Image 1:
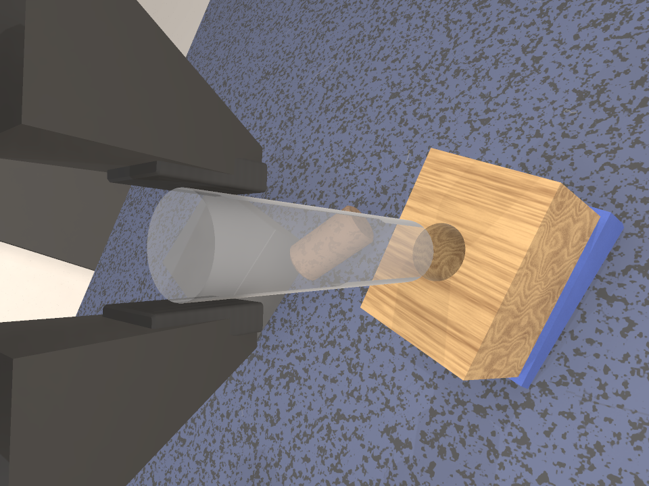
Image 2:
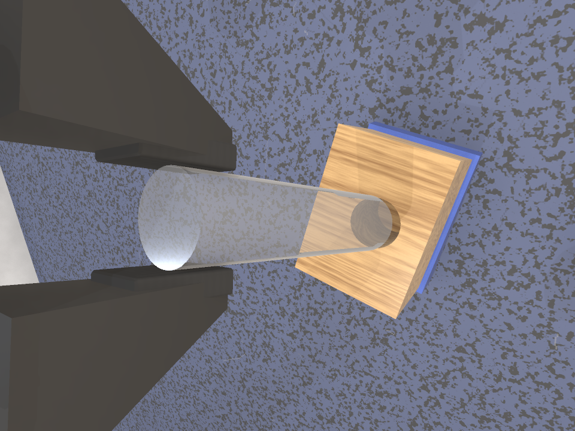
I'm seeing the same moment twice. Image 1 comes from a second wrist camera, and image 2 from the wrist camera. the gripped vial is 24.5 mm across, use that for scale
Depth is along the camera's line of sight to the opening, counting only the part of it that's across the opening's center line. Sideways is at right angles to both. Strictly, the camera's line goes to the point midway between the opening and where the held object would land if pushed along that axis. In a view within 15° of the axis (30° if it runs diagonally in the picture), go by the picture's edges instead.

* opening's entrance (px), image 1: (437, 251)
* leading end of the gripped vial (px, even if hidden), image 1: (405, 251)
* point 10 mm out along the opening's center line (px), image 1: (424, 247)
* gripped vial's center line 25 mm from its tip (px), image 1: (372, 250)
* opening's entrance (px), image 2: (374, 223)
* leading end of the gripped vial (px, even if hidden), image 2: (366, 222)
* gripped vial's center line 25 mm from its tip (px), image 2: (337, 222)
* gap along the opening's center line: 19.3 mm
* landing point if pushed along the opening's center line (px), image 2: (379, 216)
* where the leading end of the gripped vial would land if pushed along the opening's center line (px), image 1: (431, 258)
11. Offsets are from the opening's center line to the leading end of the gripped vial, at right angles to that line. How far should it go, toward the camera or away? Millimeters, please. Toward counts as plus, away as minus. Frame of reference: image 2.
-3.7 mm
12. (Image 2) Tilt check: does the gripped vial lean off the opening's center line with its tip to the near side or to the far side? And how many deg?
3 deg to the near side
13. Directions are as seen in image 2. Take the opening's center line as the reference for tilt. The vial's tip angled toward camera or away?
toward
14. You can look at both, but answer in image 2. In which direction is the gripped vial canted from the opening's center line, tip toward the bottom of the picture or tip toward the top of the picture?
down
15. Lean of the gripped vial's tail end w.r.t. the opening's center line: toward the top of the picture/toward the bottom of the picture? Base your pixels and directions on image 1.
down
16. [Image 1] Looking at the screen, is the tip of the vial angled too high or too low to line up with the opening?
Too high
